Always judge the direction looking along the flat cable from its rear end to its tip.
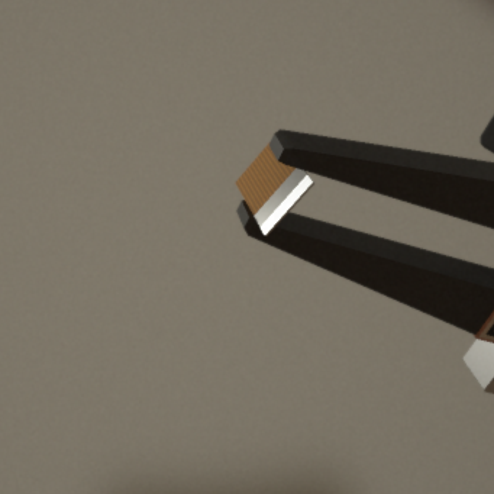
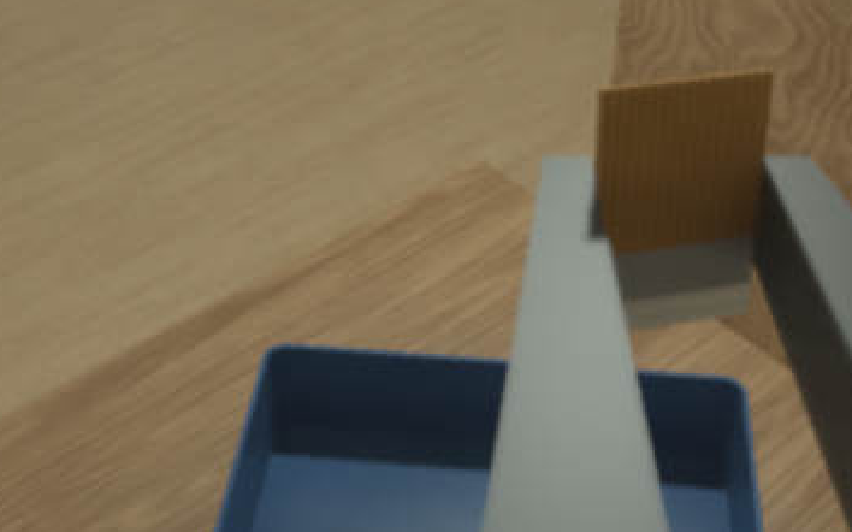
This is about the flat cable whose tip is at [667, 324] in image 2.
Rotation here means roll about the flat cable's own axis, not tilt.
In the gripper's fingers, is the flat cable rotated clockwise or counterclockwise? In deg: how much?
16 degrees counterclockwise
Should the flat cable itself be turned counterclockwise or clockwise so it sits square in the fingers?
Clockwise
